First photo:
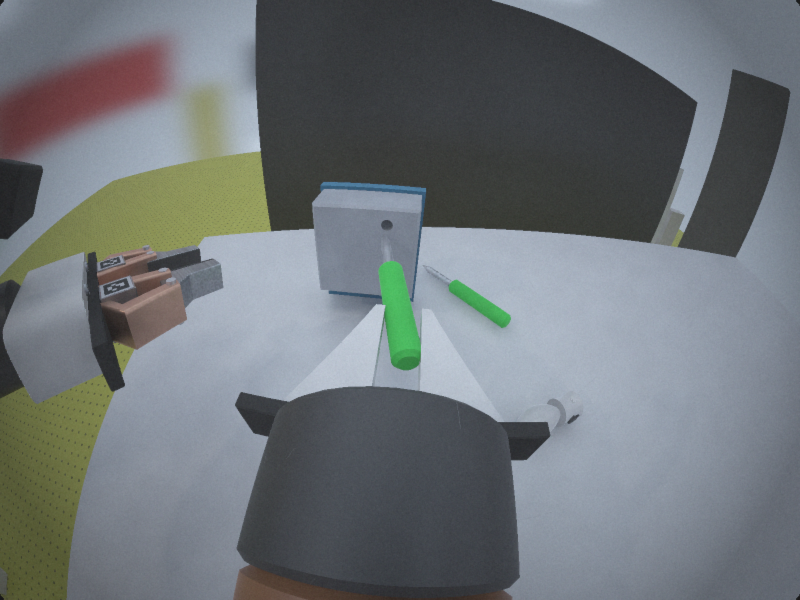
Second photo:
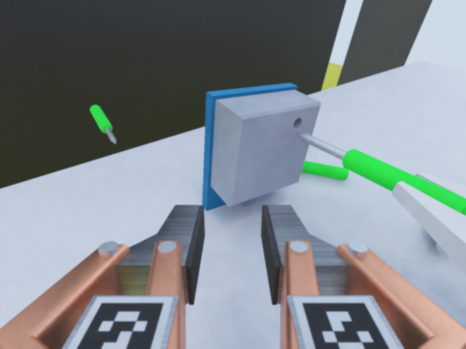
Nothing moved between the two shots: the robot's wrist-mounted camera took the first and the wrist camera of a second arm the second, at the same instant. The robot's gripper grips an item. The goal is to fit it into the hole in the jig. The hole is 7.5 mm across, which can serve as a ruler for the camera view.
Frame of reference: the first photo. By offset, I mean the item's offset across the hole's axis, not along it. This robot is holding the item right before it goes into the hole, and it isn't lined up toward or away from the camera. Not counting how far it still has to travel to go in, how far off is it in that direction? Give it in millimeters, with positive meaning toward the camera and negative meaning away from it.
-7 mm
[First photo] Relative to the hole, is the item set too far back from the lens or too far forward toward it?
Too far back from the lens, 7 mm.
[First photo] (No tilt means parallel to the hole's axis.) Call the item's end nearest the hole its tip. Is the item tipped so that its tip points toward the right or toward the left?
Its tip points toward the left.
